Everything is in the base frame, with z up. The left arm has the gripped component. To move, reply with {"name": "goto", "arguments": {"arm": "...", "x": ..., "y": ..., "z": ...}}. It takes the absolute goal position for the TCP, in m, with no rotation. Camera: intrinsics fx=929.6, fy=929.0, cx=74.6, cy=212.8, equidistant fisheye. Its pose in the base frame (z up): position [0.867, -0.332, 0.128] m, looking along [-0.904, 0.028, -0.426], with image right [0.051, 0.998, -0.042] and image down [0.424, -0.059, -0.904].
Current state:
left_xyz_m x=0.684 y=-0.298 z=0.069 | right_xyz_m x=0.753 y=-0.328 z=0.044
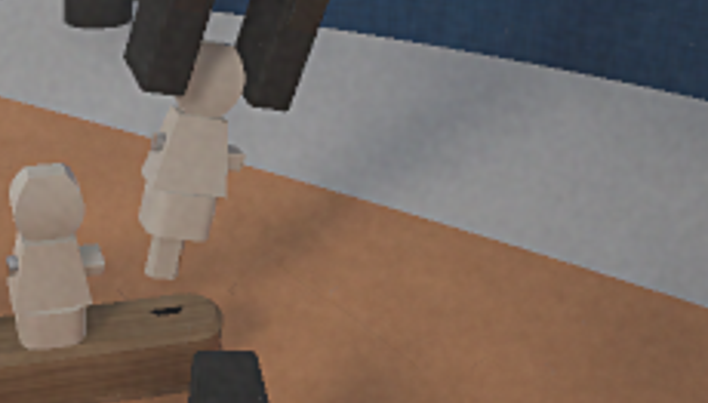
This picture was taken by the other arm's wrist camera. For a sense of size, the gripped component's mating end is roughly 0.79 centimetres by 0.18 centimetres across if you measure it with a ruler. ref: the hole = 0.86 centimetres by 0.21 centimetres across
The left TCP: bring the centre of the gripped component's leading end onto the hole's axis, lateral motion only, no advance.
{"name": "goto", "arguments": {"arm": "left", "x": 0.688, "y": -0.297, "z": 0.068}}

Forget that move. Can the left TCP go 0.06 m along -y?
{"name": "goto", "arguments": {"arm": "left", "x": 0.684, "y": -0.358, "z": 0.069}}
